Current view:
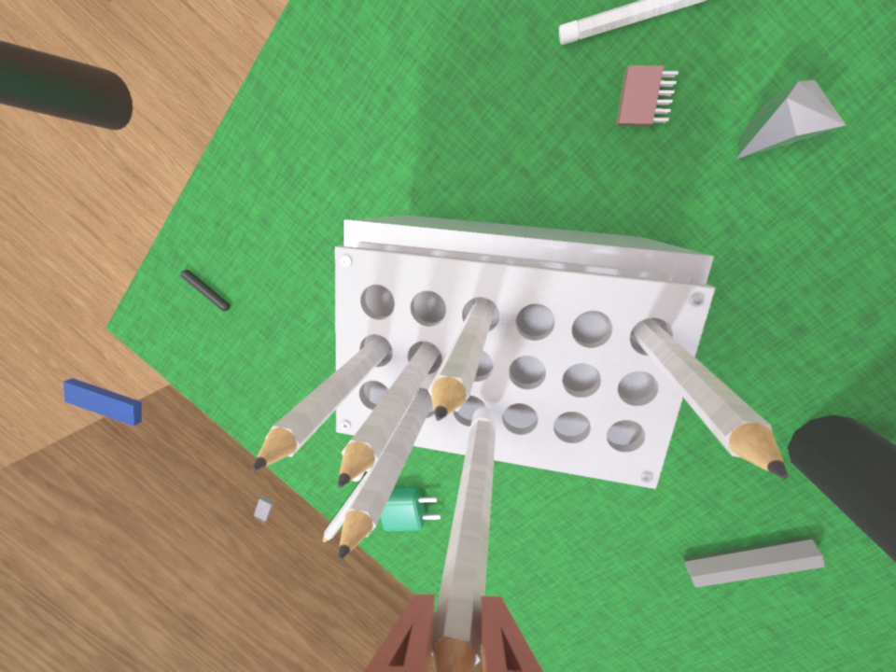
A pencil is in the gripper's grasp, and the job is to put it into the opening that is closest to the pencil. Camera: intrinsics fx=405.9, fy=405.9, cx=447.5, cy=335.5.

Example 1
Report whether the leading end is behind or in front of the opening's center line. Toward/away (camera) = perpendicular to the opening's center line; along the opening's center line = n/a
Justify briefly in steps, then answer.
Leading end at (484, 417), opening at (469, 411)
Gap along the axis ≈ 8.2 mm
Pushed straight in, it lands at (486, 408)
Its miss has a component of 6.6 px toward the viewer
Scale that way ≈ 1.97 px/mm
Offset = 6.6 / 1.97 = 3.4 mm
Answer: in front
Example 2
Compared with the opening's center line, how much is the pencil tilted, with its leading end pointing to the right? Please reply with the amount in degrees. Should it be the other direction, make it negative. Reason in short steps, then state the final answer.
Leading end at (484, 417)
50 mm back along its center line: (475, 492)
If it were straight, that would be at (469, 494)
The difference has a component of 4.6 px to the right
At about 3.21 px/mm, that's 4.6 / 3.21 = 1.4 mm
Its back end leans asin(1.4 / 50) = 2° that way, so its leading end points to the left
Answer: -2
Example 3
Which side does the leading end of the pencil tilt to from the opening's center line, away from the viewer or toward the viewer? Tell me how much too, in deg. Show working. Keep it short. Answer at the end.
Leading end at (484, 417)
50 mm back along its center line: (475, 492)
If it were straight, that would be at (469, 494)
The difference has a component of 3.2 px toward the viewer
At about 2.62 px/mm, that's 3.2 / 2.62 = 1.2 mm
Its back end leans asin(1.2 / 50) = 1° that way, so its leading end points away from the viewer
Answer: away, 1°
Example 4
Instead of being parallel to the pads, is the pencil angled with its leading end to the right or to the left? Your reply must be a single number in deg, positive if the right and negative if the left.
6
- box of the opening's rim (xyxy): [452, 395, 487, 426]
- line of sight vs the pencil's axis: 28°
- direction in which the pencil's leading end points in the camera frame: [0.15, -0.28, 0.95]
